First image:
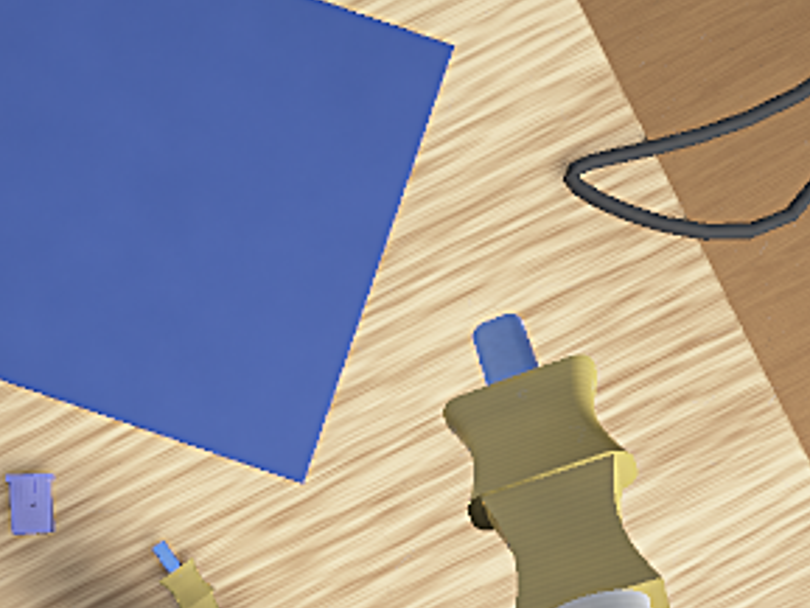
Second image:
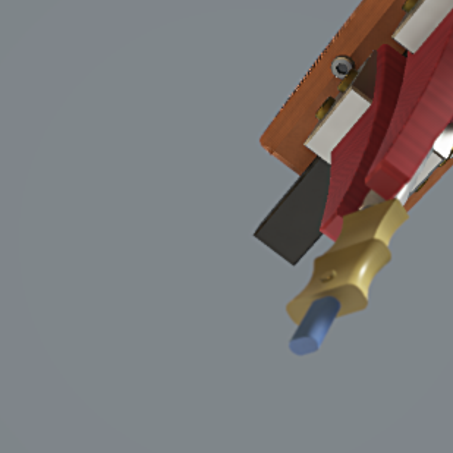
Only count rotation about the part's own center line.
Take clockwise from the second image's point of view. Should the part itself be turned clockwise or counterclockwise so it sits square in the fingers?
Counterclockwise

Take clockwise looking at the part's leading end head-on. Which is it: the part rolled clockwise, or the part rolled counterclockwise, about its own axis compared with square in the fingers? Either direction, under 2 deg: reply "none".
Clockwise

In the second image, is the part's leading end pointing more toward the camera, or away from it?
Toward
